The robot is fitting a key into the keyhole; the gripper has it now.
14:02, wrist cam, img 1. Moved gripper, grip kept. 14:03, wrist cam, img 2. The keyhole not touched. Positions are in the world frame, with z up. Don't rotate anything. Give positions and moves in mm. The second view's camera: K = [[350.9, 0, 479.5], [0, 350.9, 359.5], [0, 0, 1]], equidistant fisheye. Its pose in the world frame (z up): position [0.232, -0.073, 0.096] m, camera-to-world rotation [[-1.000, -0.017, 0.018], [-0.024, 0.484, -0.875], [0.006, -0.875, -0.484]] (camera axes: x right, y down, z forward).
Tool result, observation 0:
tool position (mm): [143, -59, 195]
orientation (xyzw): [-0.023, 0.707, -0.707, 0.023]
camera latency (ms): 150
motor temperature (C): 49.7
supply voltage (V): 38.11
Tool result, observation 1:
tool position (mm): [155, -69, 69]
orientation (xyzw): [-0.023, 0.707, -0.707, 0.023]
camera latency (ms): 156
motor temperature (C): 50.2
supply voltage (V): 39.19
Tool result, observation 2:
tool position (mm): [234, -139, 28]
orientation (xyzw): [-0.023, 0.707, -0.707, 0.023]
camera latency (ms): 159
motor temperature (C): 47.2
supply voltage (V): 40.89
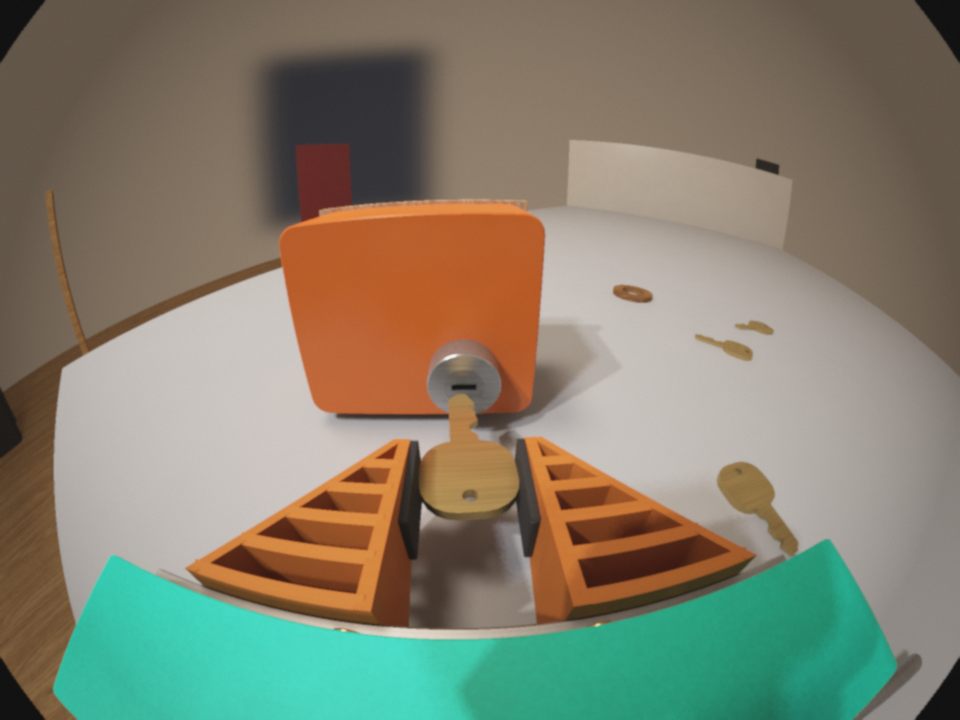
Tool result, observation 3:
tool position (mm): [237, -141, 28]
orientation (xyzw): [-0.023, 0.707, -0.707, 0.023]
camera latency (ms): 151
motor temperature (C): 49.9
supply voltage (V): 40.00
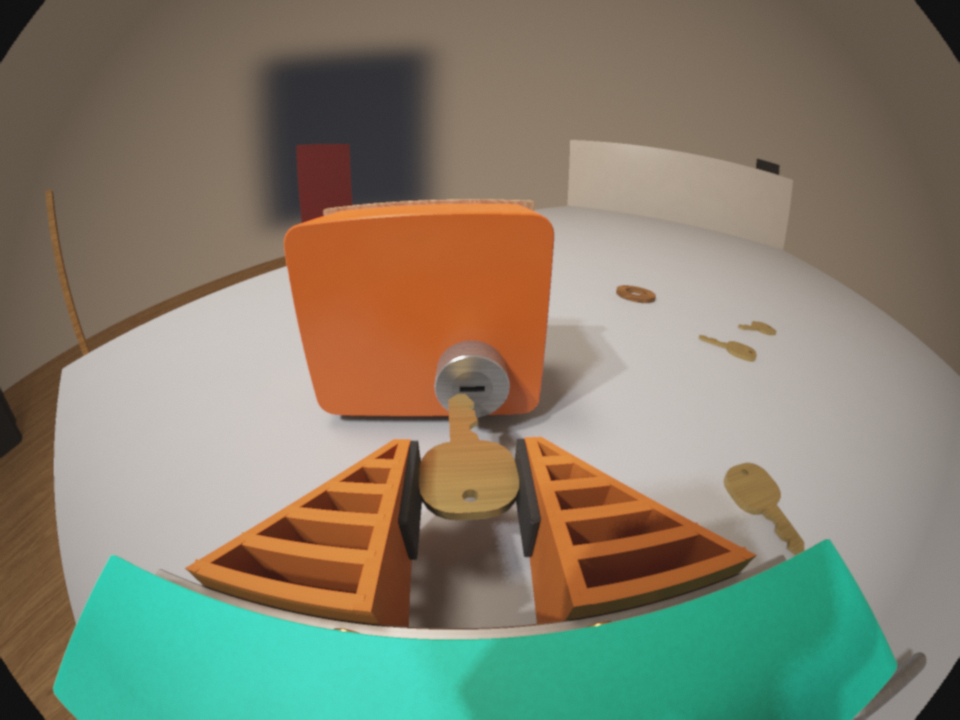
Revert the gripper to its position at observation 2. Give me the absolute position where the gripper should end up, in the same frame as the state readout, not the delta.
[234, -139, 28]

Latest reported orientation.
[-0.023, 0.707, -0.707, 0.023]

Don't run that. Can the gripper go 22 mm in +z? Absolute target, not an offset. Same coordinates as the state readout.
[237, -141, 50]
